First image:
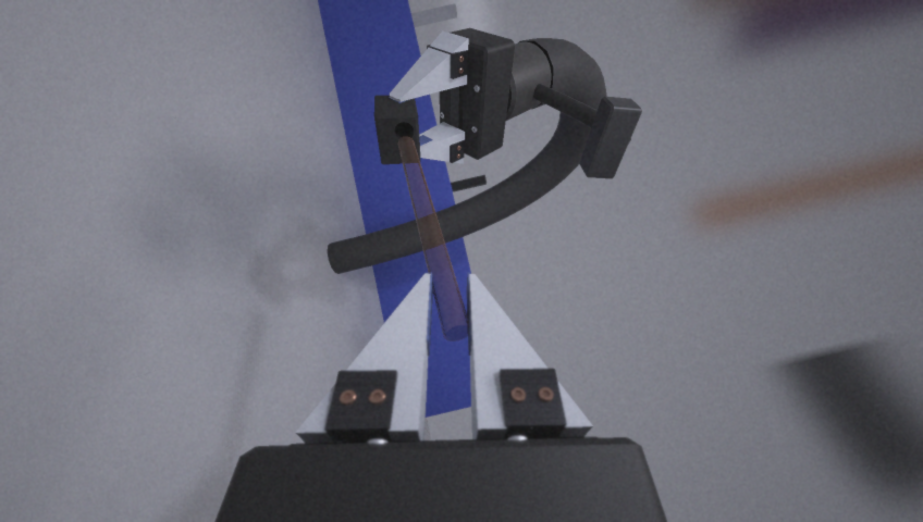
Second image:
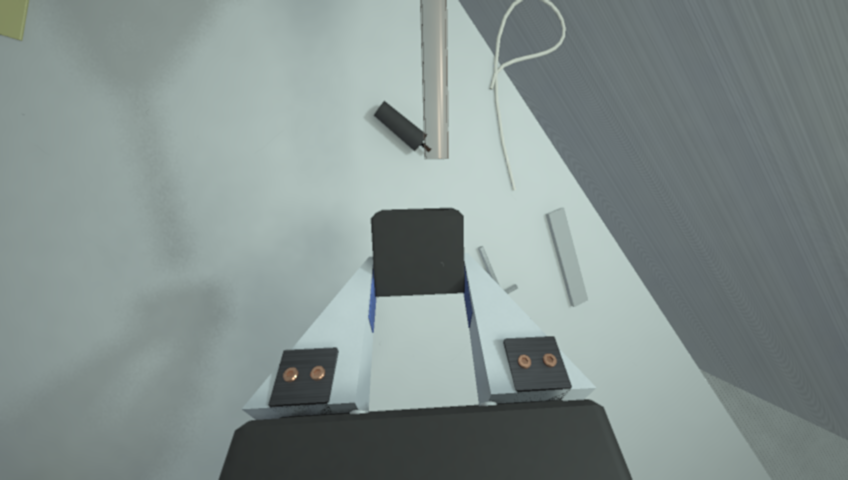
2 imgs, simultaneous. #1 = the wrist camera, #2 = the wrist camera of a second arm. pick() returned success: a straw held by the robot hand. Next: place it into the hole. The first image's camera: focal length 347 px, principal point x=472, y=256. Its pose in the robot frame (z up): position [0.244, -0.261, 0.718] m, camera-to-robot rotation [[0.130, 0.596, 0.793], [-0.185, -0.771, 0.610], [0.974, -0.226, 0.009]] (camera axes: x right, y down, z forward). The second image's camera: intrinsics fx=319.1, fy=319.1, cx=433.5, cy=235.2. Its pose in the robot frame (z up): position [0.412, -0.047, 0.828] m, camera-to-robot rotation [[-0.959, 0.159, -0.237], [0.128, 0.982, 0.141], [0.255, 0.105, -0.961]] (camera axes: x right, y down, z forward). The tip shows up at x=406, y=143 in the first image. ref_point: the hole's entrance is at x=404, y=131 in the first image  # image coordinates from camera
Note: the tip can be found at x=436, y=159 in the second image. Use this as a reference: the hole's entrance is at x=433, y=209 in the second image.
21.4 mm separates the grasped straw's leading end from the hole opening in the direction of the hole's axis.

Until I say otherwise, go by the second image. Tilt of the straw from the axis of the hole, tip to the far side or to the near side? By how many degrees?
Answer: 4° to the far side

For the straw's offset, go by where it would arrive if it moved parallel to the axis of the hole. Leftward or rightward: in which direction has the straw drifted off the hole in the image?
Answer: Rightward

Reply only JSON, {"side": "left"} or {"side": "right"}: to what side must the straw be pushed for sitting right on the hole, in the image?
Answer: {"side": "left"}

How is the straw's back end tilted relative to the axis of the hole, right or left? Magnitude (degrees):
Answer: 0°

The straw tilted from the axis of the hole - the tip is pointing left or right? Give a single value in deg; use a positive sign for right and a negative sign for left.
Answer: 0

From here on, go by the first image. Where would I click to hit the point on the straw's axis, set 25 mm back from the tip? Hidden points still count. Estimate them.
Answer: x=411, y=163

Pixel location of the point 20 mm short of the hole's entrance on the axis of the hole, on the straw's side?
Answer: x=406, y=145

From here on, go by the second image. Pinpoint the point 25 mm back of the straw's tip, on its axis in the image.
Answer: x=435, y=96

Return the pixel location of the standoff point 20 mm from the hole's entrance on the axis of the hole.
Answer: x=432, y=162

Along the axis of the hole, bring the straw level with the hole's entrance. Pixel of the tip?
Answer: x=438, y=209

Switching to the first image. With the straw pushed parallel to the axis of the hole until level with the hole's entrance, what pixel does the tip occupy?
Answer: x=404, y=129
